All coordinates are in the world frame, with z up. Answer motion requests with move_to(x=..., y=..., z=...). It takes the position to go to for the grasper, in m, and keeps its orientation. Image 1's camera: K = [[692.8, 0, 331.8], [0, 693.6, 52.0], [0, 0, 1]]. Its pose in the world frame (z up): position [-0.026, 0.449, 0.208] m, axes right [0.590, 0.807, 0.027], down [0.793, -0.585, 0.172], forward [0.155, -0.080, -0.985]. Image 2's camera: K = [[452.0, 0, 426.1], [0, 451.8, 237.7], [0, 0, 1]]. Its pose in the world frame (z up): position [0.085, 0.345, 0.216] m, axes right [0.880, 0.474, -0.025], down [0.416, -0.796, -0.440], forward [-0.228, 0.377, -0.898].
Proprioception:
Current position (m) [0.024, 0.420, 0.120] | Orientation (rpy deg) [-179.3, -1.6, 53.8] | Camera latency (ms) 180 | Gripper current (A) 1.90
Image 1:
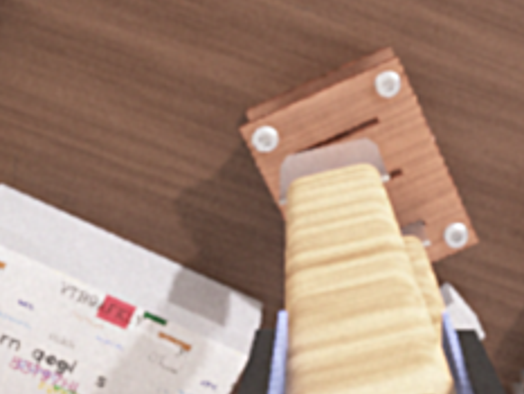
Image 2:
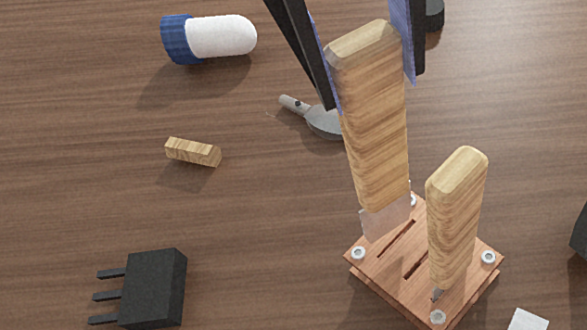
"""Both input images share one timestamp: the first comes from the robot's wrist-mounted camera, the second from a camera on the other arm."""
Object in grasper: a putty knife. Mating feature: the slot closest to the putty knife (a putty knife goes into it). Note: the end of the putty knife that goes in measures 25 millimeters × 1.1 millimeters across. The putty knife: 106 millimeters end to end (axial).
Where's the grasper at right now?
[0.024, 0.420, 0.120]

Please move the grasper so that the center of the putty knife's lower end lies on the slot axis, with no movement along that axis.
move_to(x=0.026, y=0.422, z=0.120)
